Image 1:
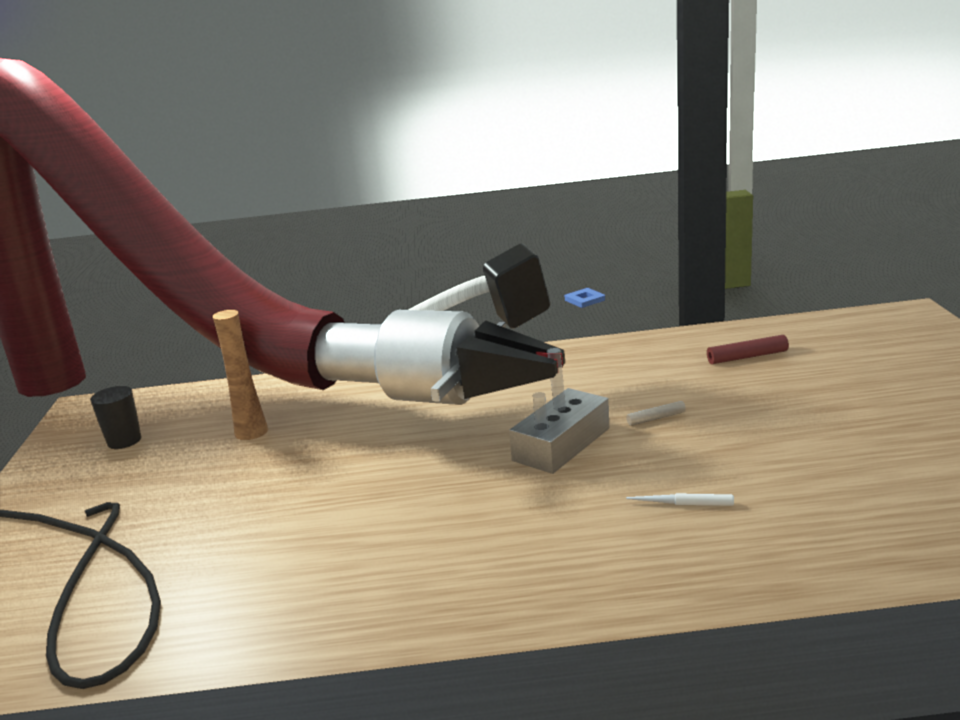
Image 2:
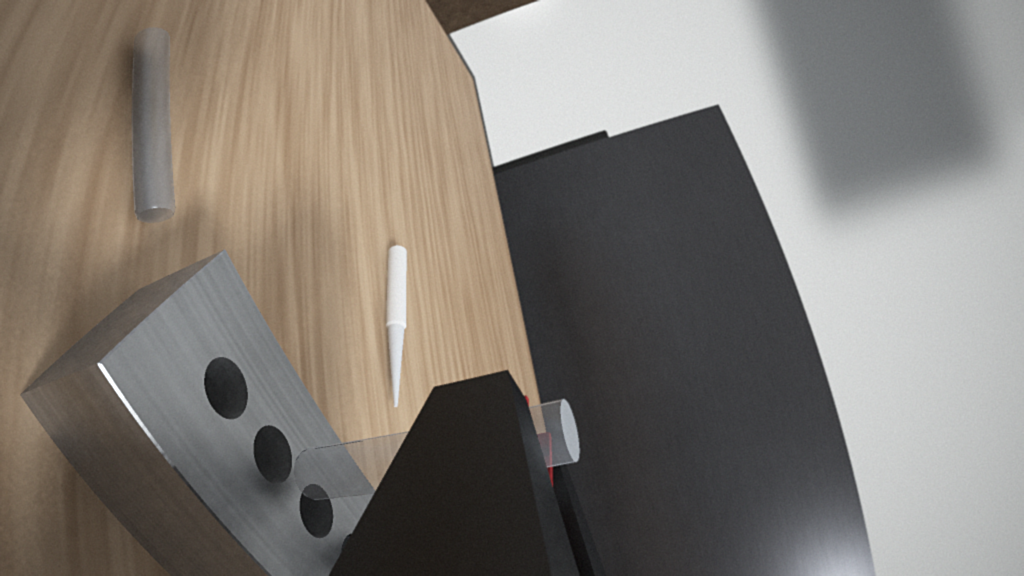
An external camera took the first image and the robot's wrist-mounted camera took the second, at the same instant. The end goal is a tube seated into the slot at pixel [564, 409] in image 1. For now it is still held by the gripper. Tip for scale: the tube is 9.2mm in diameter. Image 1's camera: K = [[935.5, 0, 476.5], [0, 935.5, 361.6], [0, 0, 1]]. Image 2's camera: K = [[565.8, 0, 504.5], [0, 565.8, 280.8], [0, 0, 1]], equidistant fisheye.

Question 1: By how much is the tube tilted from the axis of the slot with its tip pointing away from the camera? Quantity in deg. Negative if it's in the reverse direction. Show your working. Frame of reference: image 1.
Tip at x=559, y=408
30 mm back along its center line: x=556, y=371
If it were straight, that would be at x=557, y=371
The difference has a component of 0.4 px away from the camera
At about 0.59 px/mm, that's 0.4 / 0.59 = 0.7 mm
Its back end leans asin(0.7 / 30) = 1° that way, so its tip points toward the camera
Answer: -1
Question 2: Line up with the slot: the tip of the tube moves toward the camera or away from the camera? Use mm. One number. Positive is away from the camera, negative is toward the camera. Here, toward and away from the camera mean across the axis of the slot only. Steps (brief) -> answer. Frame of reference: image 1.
Image 1: tip at x=559, y=408, slot at x=564, y=409
Image 2: tip at x=309, y=474, slot at x=273, y=454
Let g be the gap along the axis, d the offset away from image 1's camera, and s the offset to the right in image 1
s ≈ -3.2 mm
In image 1 it looks 1.2 mm out along the axis: 0.89 g + 0.46 d = 1.2
In image 2 it looks 5.5 mm out along the axis: 0.77 g - 0.61 d + 0.2 s = 5.5
Solving: g = 4.0 mm, d = -5.1 mm
Answer: 5.1
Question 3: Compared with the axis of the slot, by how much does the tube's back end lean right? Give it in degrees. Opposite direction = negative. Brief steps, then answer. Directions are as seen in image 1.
Tip at x=559, y=408
30 mm back along its center line: x=556, y=371
If it were straight, that would be at x=557, y=371
The difference has a component of 1.4 px left
At about 1.39 px/mm, that's 1.4 / 1.39 = 1.0 mm
Its back end leans asin(1.0 / 30) = 2° that way, so its tip points right
Answer: -2
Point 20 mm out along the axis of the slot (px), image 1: x=562, y=385
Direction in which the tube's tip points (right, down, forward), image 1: [0.13, 0.91, 0.39]
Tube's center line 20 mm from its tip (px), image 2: x=407, y=460
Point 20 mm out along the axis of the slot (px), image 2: x=369, y=436
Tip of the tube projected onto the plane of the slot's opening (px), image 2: x=291, y=477
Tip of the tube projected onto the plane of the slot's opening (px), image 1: x=560, y=413
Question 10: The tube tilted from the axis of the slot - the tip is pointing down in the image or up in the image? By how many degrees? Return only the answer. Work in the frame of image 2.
1° up
